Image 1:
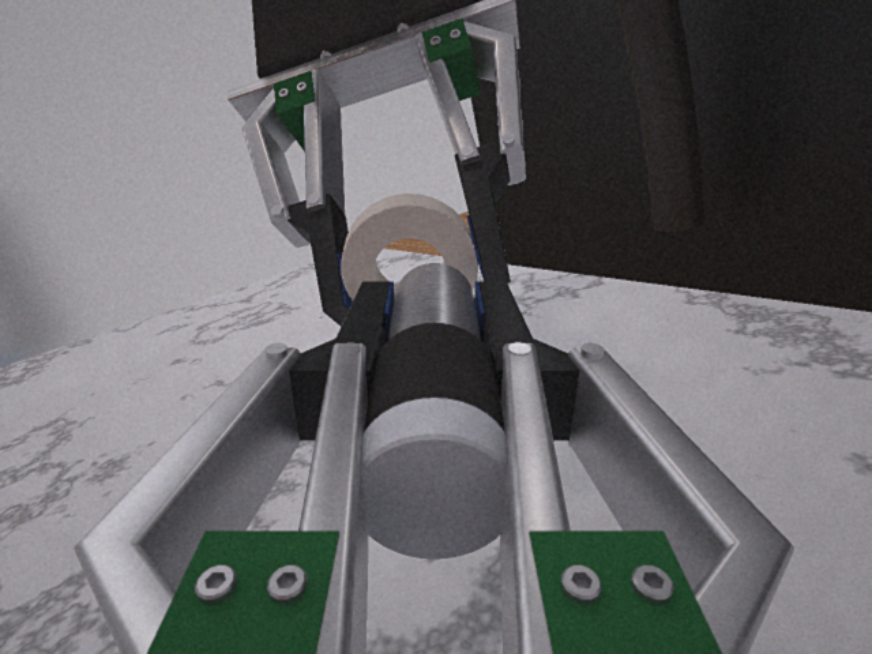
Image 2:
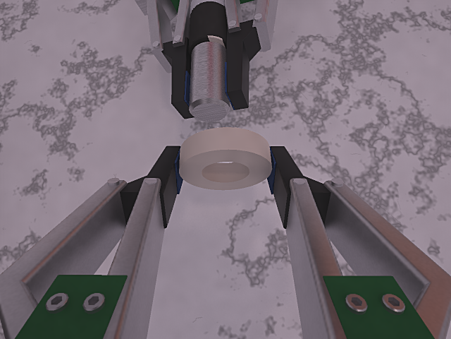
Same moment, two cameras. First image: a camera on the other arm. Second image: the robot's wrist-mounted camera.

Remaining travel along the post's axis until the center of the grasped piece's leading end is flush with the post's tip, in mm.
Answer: 24.8 mm
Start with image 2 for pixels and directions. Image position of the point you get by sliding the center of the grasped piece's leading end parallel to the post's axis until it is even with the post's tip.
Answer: (224, 112)
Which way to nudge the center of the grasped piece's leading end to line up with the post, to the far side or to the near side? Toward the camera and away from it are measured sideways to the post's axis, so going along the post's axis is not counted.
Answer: far side
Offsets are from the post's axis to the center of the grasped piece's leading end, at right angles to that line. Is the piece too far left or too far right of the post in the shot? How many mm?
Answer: Right, 8.5 mm
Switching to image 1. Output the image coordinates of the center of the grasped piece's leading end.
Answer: (410, 271)
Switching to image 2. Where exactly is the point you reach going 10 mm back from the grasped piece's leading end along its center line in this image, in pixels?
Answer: (225, 169)
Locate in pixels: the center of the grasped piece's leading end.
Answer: (225, 152)
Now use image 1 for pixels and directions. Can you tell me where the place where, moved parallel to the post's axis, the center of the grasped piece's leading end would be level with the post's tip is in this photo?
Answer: (406, 302)
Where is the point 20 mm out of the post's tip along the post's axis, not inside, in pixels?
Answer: (434, 272)
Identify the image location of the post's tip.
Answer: (434, 296)
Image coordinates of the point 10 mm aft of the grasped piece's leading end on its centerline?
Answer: (409, 259)
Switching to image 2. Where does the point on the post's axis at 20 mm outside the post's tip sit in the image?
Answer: (209, 145)
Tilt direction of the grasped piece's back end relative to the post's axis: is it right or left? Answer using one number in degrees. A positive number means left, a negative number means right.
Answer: -1
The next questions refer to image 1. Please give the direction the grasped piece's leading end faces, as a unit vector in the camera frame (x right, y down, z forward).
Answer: [0.04, 0.52, -0.85]
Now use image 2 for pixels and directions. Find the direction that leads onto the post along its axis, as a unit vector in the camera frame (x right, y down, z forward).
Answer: [-0.01, -0.93, 0.37]
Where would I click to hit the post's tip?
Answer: (209, 113)
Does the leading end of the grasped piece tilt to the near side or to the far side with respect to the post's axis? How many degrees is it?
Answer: 5° to the far side
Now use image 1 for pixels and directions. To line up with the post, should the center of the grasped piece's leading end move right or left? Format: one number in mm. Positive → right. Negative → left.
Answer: 8.2
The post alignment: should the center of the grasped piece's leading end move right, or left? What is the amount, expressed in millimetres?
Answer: 8.2 mm right
